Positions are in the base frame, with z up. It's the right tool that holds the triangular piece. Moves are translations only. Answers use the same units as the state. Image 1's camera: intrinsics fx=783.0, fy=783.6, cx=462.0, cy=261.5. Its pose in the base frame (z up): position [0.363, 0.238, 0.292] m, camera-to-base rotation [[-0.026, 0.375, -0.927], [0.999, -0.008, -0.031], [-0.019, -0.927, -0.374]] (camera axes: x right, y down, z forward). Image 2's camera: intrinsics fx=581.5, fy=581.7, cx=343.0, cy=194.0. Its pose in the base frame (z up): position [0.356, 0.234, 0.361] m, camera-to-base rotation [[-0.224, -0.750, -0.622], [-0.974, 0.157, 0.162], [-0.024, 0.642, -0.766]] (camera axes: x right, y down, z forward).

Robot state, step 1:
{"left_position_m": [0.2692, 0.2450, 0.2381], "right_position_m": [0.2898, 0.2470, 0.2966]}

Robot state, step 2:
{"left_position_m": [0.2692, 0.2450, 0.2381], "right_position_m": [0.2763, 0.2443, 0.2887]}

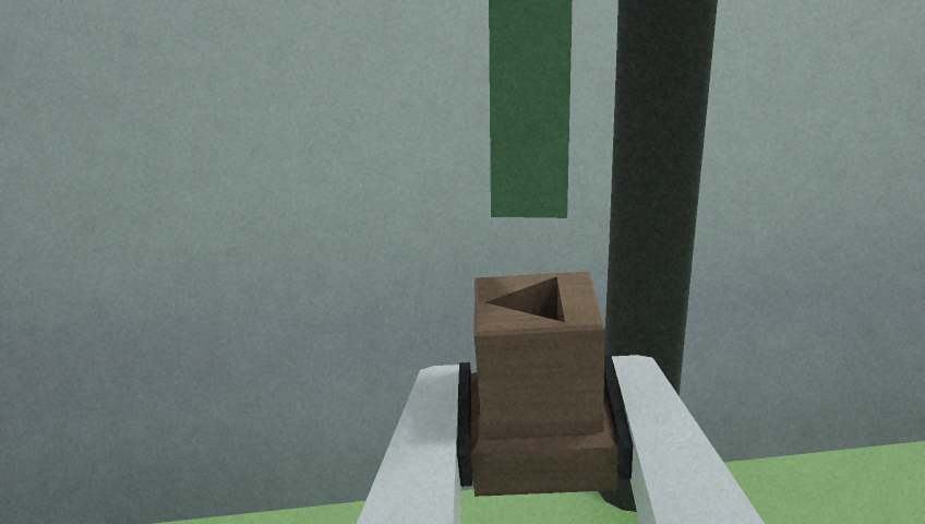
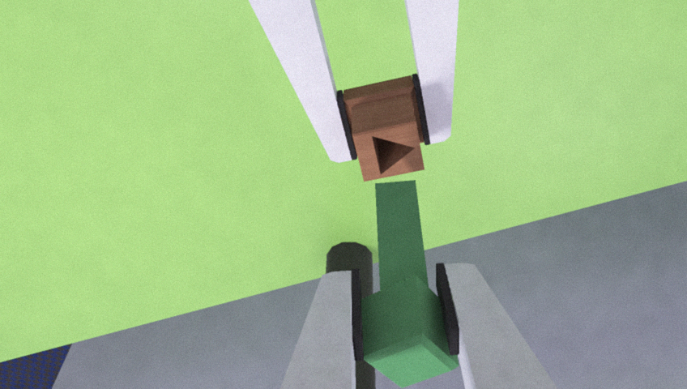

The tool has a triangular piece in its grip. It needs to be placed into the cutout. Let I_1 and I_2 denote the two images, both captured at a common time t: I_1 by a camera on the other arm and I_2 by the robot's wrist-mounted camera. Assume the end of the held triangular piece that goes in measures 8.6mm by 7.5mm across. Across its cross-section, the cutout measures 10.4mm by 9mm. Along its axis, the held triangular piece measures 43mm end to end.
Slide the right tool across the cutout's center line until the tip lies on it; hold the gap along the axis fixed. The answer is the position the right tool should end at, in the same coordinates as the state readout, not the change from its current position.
[0.2803, 0.2444, 0.2882]
